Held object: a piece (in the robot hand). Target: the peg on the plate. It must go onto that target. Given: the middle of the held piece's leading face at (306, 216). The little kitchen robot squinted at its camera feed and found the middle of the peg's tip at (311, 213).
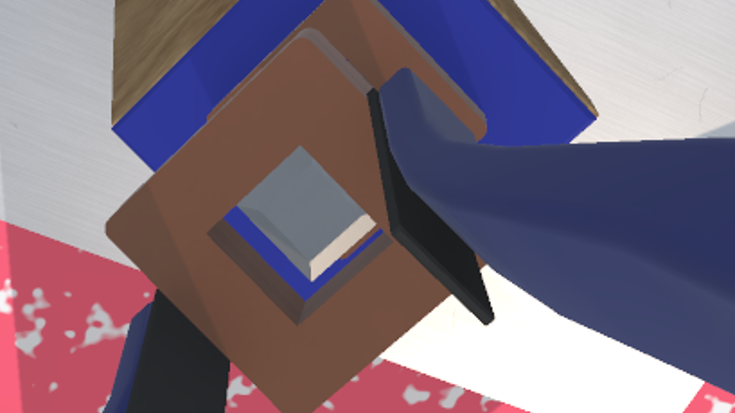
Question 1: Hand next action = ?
It's lined up and straight, so slide it straight on.

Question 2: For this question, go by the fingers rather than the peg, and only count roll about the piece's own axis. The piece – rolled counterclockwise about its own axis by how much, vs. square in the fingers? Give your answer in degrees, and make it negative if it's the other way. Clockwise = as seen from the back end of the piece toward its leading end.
0.0
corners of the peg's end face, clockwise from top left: (260, 211), (312, 163), (362, 215), (310, 261)
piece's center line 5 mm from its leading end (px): (301, 230)
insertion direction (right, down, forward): [0.15, -0.28, 0.95]
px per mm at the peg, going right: 9.9
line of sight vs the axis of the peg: 15.8 degrees
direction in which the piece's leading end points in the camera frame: [0.15, -0.28, 0.95]
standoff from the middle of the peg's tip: 2.5 mm
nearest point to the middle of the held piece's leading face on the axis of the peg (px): (308, 219)
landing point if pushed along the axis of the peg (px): (309, 210)
